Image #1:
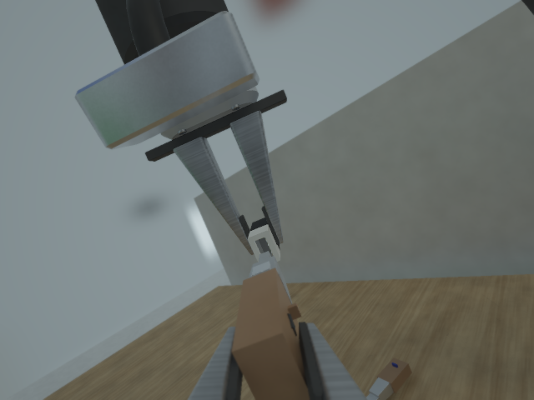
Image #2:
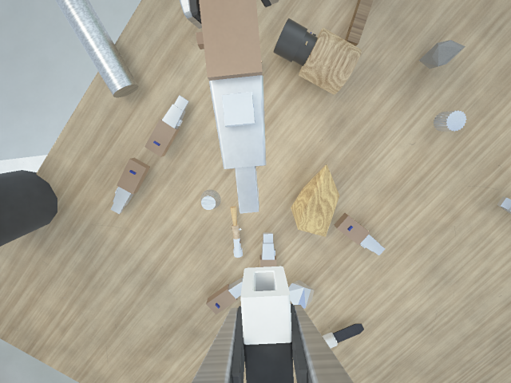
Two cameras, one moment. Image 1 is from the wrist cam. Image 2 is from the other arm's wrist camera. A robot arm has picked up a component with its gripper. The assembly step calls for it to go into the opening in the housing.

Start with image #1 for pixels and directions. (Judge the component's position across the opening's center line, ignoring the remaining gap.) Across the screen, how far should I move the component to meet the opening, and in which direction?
3 mm to the left
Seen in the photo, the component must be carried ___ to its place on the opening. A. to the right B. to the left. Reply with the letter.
B
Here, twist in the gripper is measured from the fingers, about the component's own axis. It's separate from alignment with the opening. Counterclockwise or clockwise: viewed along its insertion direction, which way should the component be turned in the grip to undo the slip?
It should be turned clockwise in the grip.
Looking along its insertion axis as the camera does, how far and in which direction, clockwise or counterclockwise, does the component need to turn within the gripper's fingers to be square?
It needs to turn 20° clockwise in the fingers.
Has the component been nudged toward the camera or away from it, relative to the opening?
Toward it
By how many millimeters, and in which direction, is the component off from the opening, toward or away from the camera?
1 mm toward the camera
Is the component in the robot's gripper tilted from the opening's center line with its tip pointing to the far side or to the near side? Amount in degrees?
1° to the far side
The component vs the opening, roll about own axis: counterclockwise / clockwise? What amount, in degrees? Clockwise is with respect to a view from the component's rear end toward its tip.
1° clockwise
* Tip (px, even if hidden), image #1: [268, 262]
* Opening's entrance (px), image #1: [264, 249]
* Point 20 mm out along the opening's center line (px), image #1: [262, 263]
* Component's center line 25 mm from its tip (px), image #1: [269, 286]
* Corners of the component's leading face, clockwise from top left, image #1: [259, 254], [268, 250], [277, 271], [268, 274]
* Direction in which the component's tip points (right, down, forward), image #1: [-0.01, -0.18, 0.98]
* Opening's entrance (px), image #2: [264, 279]
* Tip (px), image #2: [250, 209]
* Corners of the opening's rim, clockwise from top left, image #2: [254, 271], [273, 270], [276, 289], [253, 290]
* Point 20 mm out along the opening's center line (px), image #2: [260, 215]
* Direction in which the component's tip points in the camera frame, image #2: [0.09, 0.99, 0.11]
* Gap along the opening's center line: 22 mm
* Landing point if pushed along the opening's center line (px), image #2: [254, 280]
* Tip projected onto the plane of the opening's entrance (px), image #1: [269, 247]
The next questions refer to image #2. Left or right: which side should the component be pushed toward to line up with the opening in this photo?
right
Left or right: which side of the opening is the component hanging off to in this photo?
left
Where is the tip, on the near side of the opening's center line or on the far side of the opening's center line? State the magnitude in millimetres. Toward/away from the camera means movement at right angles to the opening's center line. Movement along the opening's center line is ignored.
0 mm
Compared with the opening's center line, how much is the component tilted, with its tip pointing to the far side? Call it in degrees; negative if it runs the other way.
0
